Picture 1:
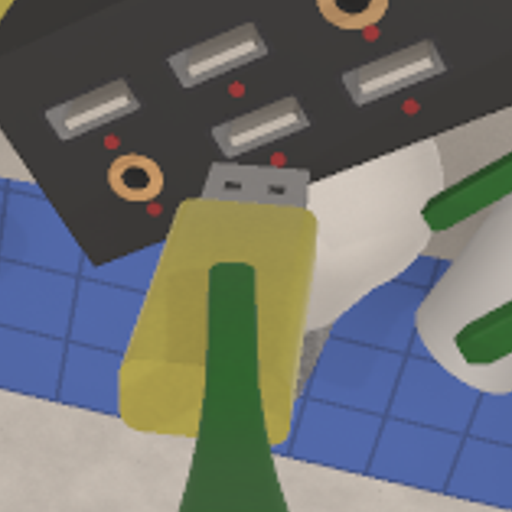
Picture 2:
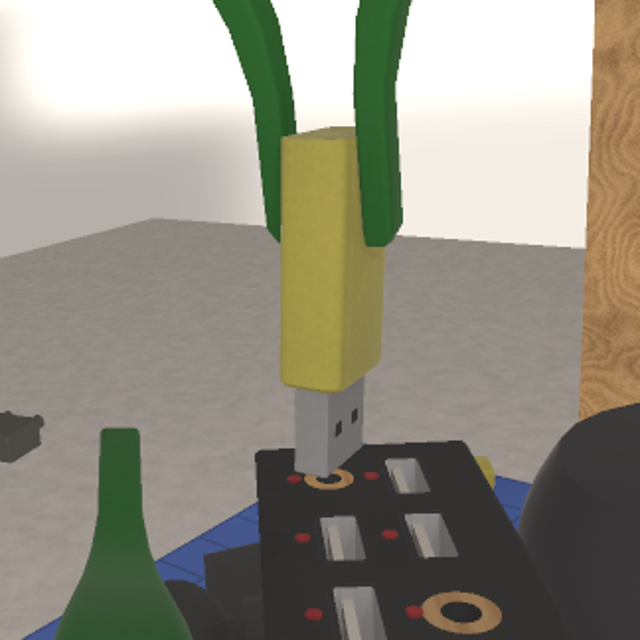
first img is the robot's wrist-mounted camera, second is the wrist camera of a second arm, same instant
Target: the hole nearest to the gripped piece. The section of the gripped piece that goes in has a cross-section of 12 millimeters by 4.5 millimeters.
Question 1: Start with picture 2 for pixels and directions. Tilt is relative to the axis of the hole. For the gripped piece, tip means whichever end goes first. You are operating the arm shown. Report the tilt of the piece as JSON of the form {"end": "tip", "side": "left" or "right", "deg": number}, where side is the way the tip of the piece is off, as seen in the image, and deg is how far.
{"end": "tip", "side": "left", "deg": 3}
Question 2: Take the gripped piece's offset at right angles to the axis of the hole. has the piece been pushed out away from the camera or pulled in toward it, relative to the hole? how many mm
pulled in toward the camera, 1 mm
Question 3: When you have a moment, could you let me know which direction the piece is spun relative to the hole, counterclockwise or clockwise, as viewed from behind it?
Clockwise
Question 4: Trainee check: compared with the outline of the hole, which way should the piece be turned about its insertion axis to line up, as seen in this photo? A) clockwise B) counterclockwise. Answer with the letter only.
B
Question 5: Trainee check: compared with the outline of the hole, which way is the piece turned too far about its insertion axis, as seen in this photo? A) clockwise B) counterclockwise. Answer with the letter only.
A
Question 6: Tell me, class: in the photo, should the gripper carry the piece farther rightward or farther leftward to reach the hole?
It should carry it farther rightward.
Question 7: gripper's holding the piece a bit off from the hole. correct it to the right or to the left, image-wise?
to the right
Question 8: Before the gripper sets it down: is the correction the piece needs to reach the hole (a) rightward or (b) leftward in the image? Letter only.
a
